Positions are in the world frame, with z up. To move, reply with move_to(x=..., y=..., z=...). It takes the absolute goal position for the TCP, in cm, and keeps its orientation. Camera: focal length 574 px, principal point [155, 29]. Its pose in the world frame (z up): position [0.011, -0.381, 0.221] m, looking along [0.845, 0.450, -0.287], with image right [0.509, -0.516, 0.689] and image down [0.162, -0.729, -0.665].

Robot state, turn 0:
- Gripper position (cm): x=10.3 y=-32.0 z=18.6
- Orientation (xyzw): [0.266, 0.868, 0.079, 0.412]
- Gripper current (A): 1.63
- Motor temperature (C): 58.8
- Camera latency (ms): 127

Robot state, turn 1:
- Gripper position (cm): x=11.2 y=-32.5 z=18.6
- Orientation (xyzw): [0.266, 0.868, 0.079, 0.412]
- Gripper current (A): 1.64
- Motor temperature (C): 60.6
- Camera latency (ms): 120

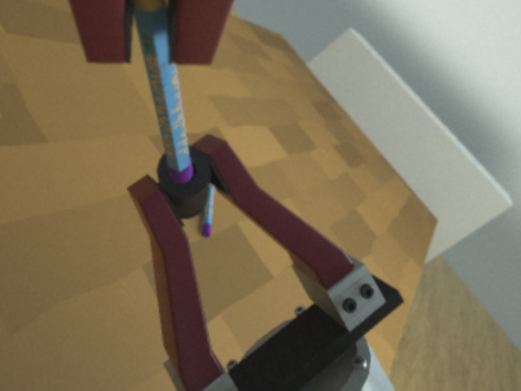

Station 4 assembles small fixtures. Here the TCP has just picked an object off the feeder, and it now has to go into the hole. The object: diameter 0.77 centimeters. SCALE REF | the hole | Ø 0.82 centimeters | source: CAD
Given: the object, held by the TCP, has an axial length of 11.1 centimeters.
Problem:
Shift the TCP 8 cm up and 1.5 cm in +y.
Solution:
move_to(x=11.2, y=-31.0, z=26.6)
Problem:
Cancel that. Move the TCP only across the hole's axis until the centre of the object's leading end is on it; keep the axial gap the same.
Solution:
move_to(x=11.3, y=-32.5, z=18.7)
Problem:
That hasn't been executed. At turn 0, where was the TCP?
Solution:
x=10.3 y=-32.0 z=18.6
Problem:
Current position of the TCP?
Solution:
x=11.2 y=-32.5 z=18.6
